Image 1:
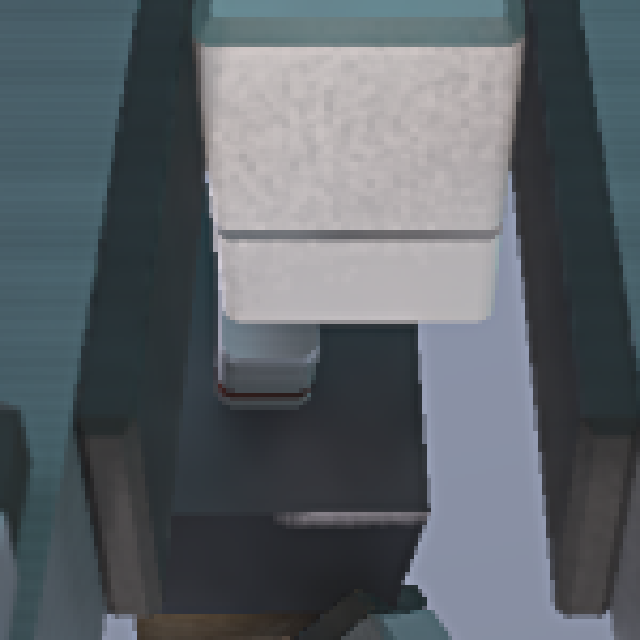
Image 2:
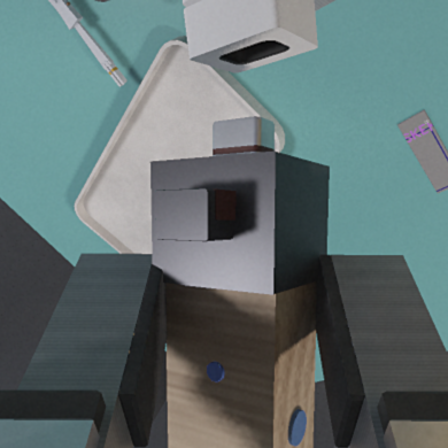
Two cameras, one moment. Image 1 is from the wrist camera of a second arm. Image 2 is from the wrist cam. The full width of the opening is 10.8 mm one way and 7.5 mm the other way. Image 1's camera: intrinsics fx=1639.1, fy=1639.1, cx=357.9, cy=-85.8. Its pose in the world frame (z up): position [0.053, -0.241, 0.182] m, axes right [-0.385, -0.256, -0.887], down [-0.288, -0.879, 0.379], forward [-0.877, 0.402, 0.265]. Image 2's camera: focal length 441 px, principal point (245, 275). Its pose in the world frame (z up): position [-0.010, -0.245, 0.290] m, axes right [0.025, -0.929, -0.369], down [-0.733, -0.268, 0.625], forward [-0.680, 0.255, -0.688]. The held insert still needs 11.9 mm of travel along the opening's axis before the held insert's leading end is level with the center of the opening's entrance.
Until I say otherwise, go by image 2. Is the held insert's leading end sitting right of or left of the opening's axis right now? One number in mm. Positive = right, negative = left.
-3.0
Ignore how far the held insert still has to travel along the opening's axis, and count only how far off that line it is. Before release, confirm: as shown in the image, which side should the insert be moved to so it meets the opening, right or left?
Right
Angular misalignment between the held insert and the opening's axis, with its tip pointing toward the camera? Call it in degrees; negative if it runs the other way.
-3
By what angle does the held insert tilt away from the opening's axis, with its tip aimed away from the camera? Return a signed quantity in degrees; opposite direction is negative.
+3
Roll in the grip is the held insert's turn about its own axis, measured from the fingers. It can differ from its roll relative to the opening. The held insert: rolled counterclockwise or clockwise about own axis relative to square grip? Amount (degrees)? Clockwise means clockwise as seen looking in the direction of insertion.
counterclockwise, 32°
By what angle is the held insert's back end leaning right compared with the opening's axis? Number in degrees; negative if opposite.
-7
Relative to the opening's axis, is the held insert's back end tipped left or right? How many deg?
left, 7°
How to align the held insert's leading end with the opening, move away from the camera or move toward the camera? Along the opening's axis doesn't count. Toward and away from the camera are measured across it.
away
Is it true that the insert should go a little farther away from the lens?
Yes
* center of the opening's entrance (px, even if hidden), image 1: (358, 181)
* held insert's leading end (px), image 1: (269, 290)
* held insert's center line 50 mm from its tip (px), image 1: (236, 557)
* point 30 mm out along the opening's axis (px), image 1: (358, 427)
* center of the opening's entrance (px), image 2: (254, 53)
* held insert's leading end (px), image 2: (243, 122)
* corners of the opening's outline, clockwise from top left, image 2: (216, 57), (269, 39), (292, 48), (240, 65)
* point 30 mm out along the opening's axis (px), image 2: (271, 226)
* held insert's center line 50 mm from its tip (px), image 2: (241, 406)
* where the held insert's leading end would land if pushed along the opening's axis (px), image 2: (235, 46)
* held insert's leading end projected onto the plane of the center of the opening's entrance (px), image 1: (261, 180)
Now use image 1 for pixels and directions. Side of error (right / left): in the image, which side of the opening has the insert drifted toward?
Left
